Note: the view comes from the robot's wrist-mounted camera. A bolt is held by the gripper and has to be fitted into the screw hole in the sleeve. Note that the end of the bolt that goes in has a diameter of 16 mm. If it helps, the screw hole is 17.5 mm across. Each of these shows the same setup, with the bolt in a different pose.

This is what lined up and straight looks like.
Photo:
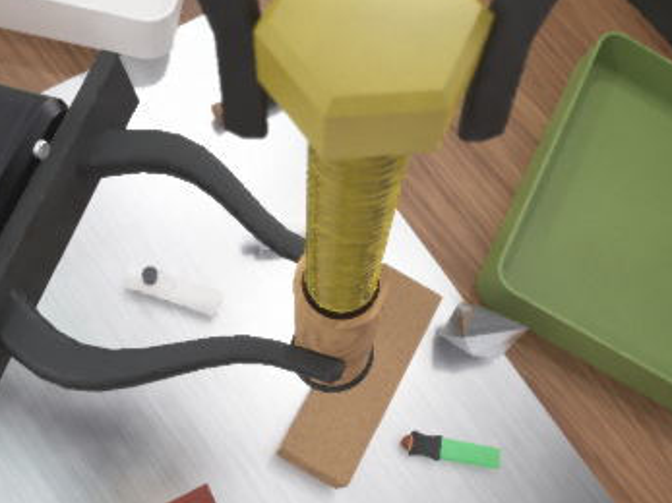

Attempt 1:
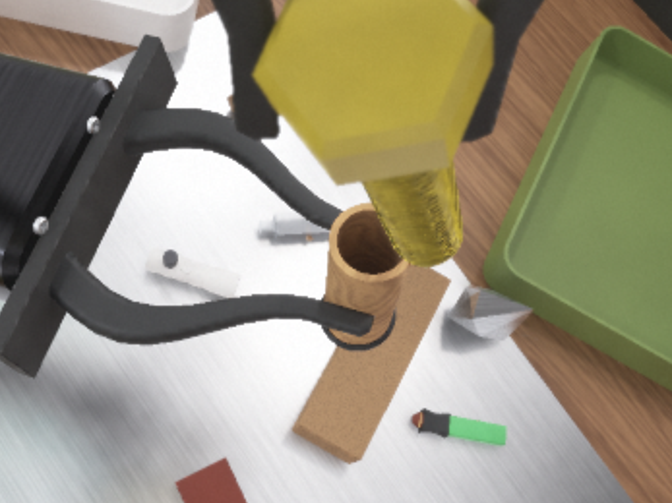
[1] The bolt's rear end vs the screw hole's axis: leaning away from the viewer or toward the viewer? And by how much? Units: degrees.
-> toward, 13 degrees
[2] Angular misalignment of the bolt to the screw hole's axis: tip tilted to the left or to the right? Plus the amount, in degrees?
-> right, 10 degrees
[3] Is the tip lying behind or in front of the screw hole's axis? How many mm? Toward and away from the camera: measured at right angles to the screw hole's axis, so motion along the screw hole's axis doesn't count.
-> in front, 3.0 mm
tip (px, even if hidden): [427, 234]

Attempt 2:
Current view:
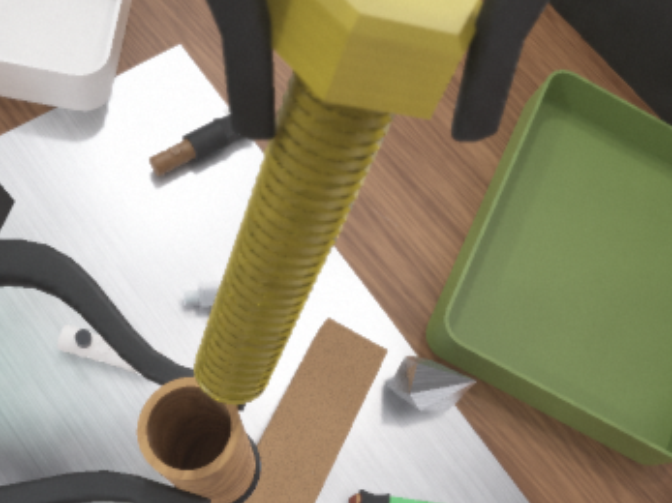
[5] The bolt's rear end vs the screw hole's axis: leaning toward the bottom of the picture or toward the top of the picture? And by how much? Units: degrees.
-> up, 20 degrees
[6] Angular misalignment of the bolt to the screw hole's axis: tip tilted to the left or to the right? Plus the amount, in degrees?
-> left, 17 degrees
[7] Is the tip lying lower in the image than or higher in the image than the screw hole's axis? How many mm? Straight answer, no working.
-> higher, 9.5 mm
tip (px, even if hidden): [231, 373]

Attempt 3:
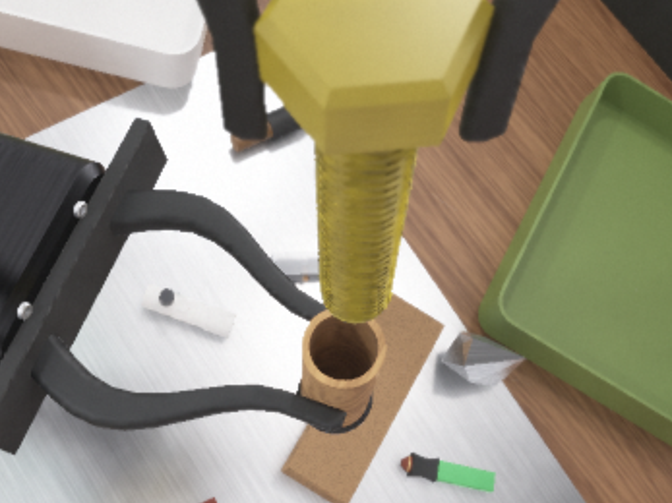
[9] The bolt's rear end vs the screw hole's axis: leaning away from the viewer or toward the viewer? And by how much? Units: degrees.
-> away, 2 degrees
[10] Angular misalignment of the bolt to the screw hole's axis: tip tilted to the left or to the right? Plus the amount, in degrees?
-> right, 3 degrees
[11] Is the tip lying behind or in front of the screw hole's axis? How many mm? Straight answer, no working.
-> behind, 4.5 mm
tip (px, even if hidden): [355, 291]

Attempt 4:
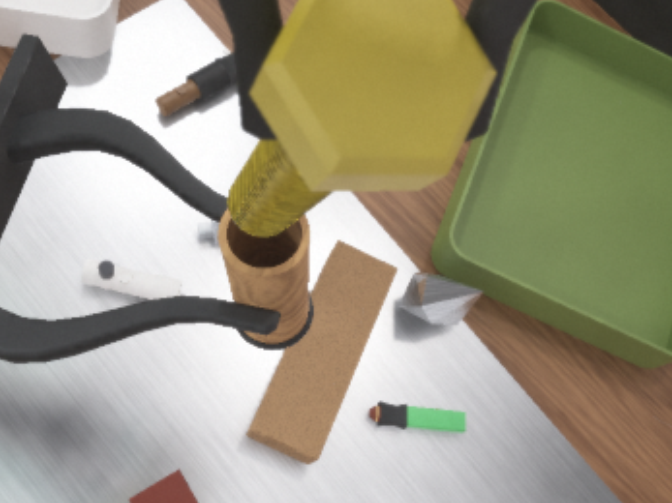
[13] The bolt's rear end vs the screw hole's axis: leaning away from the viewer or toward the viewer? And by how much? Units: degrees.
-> toward, 17 degrees
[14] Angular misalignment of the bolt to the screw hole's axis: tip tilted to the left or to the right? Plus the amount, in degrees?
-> left, 11 degrees
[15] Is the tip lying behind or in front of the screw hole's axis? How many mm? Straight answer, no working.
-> behind, 3.4 mm
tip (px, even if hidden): [261, 203]
